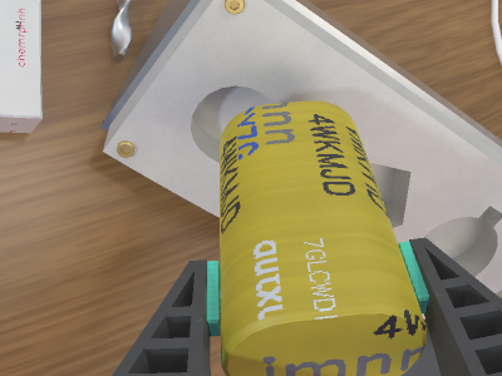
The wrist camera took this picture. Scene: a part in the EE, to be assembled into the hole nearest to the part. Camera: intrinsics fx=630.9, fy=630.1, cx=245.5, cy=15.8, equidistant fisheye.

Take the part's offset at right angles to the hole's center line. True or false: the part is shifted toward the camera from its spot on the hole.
True

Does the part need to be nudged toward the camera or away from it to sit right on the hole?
Away from it

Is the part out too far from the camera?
No

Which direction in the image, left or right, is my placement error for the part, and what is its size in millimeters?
Right, 10.9 mm

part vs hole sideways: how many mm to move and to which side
10.9 mm, left

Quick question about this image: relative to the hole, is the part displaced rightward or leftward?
It's displaced rightward.

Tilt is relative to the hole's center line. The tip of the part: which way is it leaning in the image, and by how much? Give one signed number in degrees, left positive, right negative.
-2°

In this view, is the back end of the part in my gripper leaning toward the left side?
Yes

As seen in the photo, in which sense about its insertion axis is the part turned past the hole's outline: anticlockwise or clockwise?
anticlockwise

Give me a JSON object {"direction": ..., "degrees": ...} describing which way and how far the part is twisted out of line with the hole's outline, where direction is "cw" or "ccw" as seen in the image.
{"direction": "ccw", "degrees": 40}

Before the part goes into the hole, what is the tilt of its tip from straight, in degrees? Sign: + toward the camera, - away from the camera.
+3°
